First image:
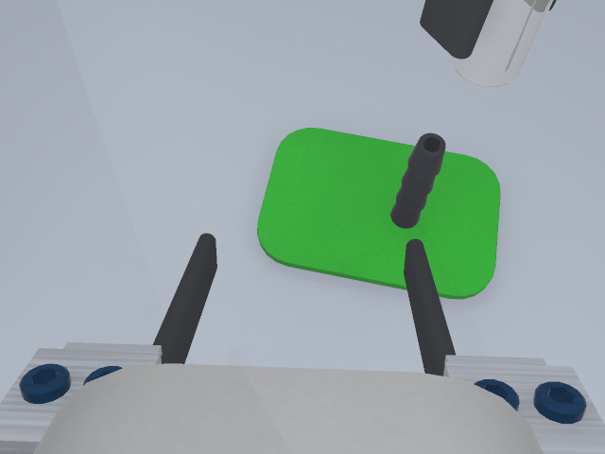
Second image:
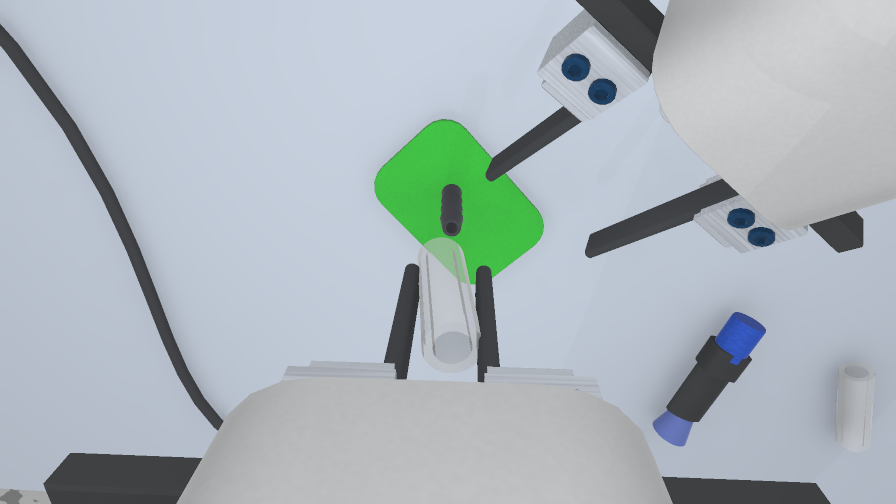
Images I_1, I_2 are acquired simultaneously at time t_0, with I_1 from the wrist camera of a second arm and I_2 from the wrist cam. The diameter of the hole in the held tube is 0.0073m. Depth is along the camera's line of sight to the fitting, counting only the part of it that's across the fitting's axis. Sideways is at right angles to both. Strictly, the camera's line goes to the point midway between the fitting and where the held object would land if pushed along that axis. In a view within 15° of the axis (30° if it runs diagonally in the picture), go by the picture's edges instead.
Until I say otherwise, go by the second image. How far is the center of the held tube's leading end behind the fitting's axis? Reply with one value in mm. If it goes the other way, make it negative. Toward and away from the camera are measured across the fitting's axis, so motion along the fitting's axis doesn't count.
-2
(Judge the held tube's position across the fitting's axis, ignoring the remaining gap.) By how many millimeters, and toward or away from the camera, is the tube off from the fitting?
2 mm toward the camera.
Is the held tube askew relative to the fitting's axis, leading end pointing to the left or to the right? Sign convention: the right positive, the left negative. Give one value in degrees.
-4
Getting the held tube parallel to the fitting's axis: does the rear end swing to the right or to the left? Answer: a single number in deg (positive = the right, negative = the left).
-4
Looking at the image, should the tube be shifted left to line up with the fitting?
No
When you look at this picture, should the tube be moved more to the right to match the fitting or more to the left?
right
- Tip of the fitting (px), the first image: (431, 144)
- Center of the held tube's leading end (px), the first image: (487, 58)
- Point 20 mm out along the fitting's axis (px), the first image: (458, 75)
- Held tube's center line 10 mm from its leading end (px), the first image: (503, 12)
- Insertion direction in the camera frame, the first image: [-0.02, 0.44, 0.90]
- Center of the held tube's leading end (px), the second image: (440, 258)
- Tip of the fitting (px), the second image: (451, 228)
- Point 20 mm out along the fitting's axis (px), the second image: (451, 258)
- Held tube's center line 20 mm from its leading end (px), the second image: (446, 300)
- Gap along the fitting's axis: 24 mm
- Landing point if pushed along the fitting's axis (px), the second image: (442, 220)
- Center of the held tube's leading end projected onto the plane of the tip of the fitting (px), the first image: (449, 145)
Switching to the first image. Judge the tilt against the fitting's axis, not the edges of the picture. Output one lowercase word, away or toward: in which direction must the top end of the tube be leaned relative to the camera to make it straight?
away
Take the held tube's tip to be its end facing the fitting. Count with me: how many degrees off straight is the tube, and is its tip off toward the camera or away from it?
4 degrees, away from the camera.
